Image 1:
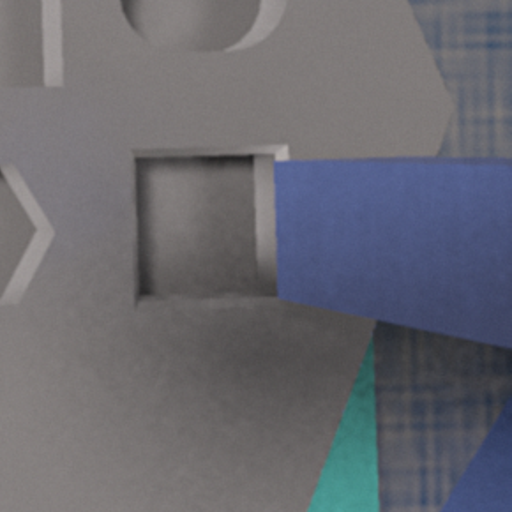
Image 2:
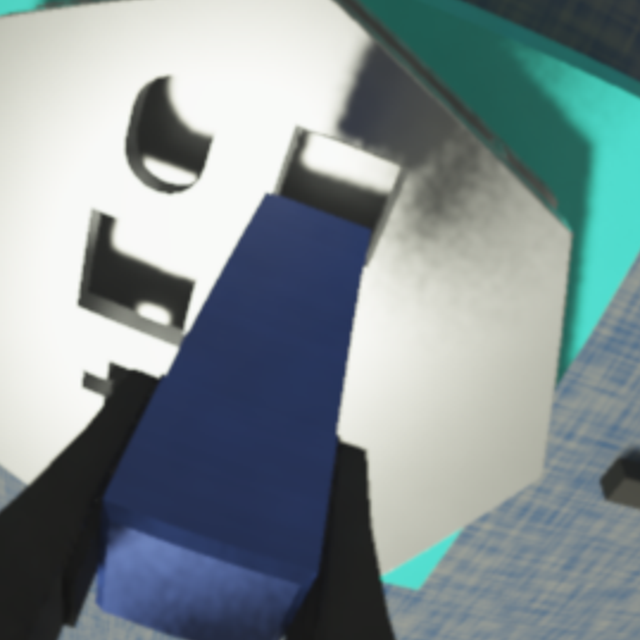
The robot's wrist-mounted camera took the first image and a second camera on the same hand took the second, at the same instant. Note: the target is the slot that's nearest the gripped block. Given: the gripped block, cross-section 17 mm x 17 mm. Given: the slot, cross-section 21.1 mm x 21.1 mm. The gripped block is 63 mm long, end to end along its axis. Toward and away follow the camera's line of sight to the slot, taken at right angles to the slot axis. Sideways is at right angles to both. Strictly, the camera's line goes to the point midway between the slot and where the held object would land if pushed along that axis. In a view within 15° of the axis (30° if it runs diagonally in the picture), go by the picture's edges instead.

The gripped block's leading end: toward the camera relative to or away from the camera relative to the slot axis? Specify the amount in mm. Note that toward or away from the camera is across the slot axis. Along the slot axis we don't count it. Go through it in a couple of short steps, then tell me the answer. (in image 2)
Image 2: tip at x=302, y=253, slot at x=332, y=198
Image 1: tip at x=338, y=226, slot at x=211, y=227
Let g be the gap along the axis, d the offset away from image 2's camera, and s the offset to the right in image 2
s ≈ -1.8 mm
In image 2 it looks 9.7 mm out along the axis: 0.4 g + 0.92 d + 0.02 s = 9.7
In image 1 it looks 14.0 mm out along the axis: 0.47 g - 0.87 d + 0.15 s = 14.0
Solving: g = 27.7 mm, d = -1.5 mm
Answer: Toward, 1.5 mm
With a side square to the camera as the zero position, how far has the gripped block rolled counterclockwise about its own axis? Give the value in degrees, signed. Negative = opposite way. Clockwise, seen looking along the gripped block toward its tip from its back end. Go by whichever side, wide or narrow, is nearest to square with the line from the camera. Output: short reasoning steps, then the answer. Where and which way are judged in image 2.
Across its tip, its midline runs from x=257, y=237 to x=347, y=270
Square to the camera, that would run from x=257, y=237 to x=347, y=270
So it's rolled about 0°
Answer: 0
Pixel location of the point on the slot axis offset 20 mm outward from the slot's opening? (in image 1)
x=290, y=237
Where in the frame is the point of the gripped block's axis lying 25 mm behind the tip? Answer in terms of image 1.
x=485, y=242
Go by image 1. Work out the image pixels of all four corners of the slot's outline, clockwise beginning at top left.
x=138, y=157, x=279, y=153, x=284, y=297, x=142, y=302
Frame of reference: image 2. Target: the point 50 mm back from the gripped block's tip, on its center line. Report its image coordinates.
x=222, y=494
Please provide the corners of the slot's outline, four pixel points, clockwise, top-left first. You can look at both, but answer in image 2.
x=299, y=130, x=402, y=170, x=364, y=261, x=266, y=225
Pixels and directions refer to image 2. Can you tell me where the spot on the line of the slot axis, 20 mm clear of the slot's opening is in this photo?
x=317, y=244
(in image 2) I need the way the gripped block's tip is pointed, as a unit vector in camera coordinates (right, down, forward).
[-0.02, -0.41, 0.91]
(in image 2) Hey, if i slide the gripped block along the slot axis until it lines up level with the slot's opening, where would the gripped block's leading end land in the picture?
x=326, y=188
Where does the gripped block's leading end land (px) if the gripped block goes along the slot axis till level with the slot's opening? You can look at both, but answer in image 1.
x=221, y=214
